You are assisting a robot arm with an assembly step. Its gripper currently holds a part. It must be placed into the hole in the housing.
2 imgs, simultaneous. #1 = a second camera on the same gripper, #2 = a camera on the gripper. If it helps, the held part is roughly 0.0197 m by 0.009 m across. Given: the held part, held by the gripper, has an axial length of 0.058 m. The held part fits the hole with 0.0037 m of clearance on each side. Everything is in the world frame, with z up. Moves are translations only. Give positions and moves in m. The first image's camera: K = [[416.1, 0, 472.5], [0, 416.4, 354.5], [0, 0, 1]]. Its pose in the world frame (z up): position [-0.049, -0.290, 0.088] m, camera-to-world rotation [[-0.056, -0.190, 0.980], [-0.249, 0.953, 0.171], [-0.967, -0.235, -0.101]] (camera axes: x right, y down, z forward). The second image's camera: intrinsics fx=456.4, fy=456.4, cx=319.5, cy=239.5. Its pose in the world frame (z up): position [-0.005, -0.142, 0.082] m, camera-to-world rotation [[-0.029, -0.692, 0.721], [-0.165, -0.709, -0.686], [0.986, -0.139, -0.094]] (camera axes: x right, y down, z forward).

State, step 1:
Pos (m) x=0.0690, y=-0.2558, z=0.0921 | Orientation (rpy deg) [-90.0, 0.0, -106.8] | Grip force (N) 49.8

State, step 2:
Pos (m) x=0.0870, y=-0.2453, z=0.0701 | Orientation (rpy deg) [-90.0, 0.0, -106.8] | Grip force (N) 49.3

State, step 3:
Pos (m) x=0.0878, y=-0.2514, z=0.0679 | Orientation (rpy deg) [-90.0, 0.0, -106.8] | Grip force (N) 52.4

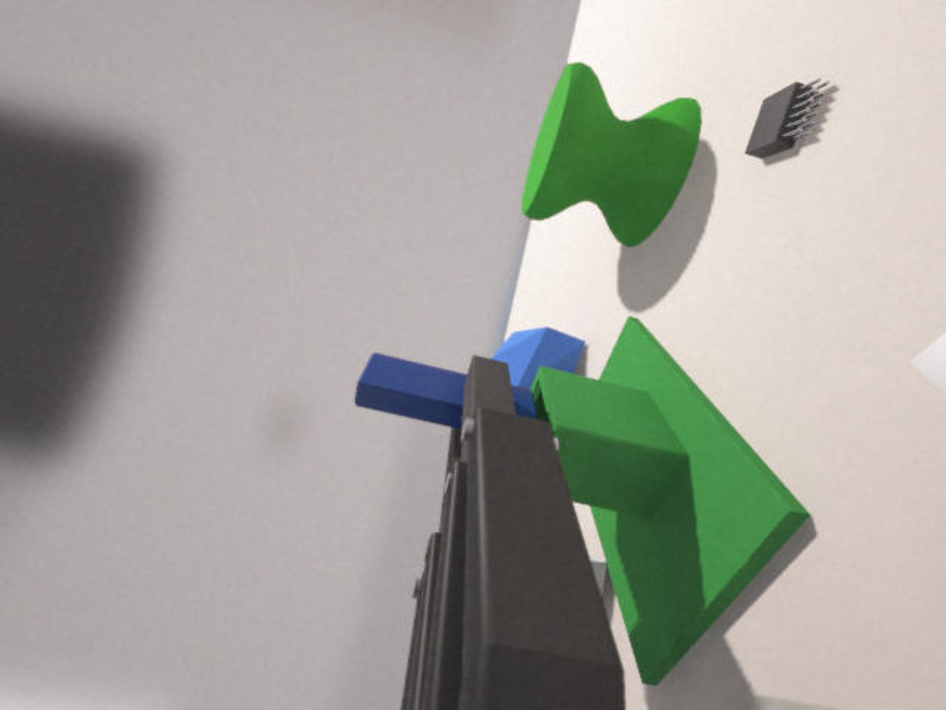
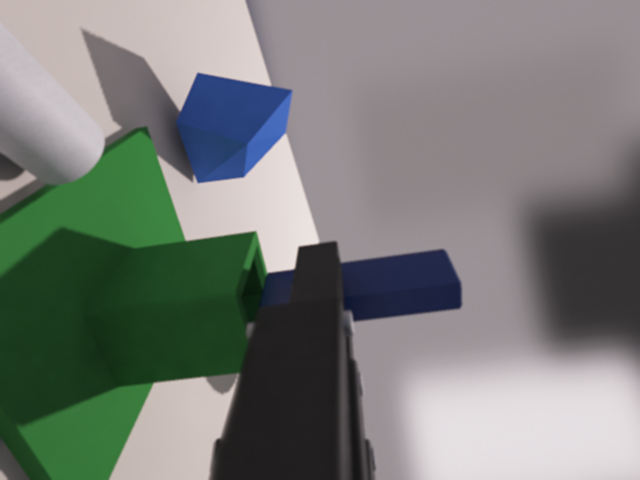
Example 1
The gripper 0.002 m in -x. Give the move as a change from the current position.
x=-0.0020, y=0.0000, z=0.0000
